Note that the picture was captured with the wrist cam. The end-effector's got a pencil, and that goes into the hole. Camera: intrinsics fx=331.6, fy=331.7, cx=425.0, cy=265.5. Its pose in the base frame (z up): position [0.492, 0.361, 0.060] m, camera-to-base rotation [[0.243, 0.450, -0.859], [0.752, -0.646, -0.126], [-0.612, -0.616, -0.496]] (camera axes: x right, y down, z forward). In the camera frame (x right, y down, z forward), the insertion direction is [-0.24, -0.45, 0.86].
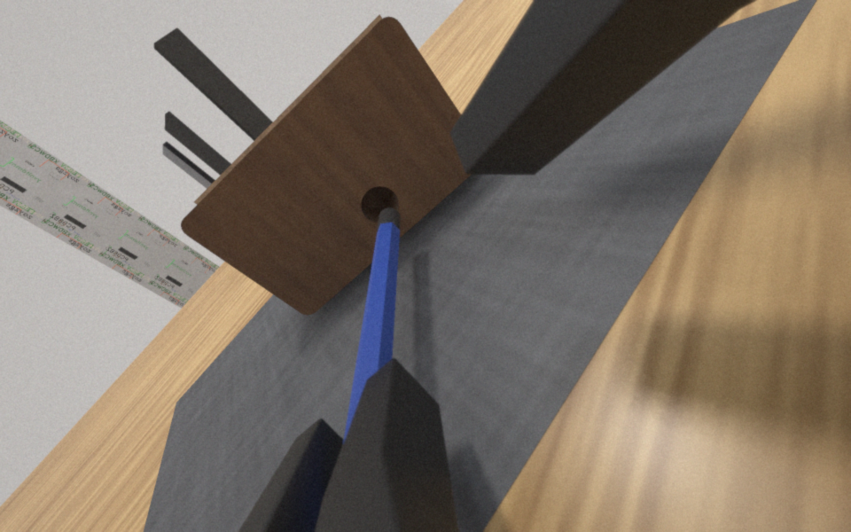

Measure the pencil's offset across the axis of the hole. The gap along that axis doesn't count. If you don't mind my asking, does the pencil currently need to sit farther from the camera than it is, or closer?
closer
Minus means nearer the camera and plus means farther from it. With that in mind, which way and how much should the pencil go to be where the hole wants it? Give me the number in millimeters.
-0.8 mm
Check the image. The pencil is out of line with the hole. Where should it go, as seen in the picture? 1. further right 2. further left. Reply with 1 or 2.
2
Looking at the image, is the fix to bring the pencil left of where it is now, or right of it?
The fix is to bring it left.
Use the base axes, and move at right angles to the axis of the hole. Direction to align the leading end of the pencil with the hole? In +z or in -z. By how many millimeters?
1.3 mm +z
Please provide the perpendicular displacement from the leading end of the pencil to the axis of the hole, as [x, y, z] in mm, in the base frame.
[0.0, -1.4, 1.3]
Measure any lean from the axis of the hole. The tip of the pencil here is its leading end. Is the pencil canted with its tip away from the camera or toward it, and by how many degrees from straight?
Tip toward the camera, 5°
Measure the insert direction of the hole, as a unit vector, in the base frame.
[-1.00, 0.00, 0.00]
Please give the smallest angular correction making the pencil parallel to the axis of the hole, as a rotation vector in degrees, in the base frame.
[0, 0, 16]
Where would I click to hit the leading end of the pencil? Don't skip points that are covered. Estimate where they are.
(390, 216)
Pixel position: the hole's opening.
(380, 205)
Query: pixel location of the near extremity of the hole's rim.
(372, 188)
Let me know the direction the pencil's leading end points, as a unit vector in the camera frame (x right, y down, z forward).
[-0.03, -0.61, 0.79]
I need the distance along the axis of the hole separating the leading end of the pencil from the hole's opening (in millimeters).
14.3
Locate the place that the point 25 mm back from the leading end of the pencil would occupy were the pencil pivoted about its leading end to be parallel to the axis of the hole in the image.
(402, 242)
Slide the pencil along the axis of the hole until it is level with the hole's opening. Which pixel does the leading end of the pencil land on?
(384, 205)
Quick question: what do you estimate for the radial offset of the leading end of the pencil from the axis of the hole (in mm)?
1.9
